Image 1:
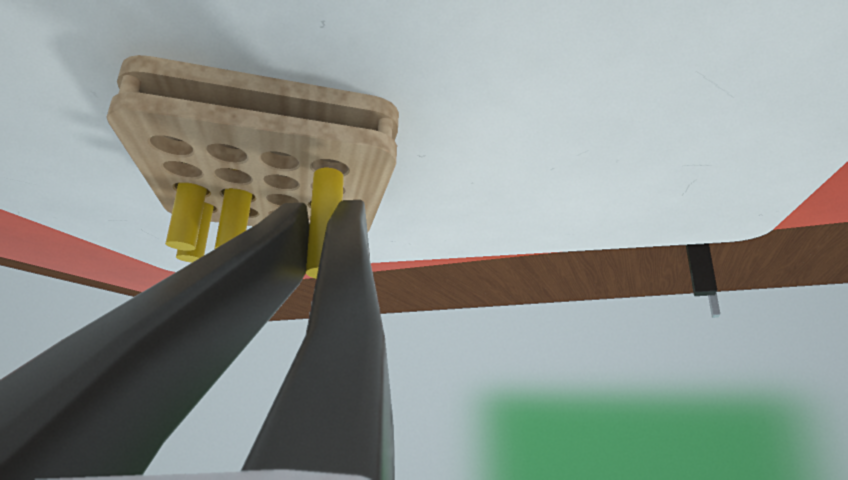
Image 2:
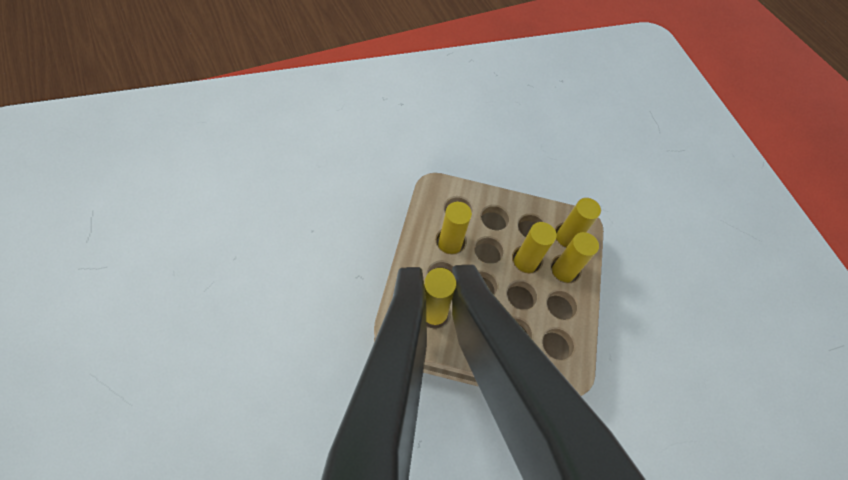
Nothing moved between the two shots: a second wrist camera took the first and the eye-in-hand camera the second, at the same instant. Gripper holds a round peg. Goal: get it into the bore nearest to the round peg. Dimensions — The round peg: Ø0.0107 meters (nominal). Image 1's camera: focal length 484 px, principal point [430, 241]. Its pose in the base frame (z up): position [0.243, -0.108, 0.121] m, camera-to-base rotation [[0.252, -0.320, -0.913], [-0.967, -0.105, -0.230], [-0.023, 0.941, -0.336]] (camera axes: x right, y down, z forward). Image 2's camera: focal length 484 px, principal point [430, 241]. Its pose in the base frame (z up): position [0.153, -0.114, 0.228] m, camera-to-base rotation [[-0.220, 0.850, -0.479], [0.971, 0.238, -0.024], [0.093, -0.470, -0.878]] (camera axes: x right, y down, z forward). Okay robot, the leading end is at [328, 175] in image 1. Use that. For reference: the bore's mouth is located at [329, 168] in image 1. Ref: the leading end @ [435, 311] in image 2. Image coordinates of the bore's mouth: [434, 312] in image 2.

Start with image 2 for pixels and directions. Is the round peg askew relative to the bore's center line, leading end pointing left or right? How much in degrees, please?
Right, 2°
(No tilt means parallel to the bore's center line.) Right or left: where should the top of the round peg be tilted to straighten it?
right
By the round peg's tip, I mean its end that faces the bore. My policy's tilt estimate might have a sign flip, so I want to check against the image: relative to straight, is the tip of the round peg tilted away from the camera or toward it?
The tip is tilted away from the camera.
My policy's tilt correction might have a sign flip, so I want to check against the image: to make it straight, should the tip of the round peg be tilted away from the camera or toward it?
The tip should be tilted toward the camera.
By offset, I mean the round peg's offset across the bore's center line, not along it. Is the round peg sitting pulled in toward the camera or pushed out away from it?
Pulled in toward the camera, 0.9 mm.
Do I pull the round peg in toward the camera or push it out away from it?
Push it out away from the camera, 0.9 mm.
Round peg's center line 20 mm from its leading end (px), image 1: [325, 225]
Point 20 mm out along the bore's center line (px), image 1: [324, 219]
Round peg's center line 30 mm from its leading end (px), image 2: [438, 289]
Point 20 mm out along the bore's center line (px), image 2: [439, 294]
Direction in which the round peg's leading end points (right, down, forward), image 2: [-0.04, 0.39, 0.92]
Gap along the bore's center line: 3.4 mm
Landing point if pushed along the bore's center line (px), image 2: [434, 314]
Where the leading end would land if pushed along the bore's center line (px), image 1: [329, 167]
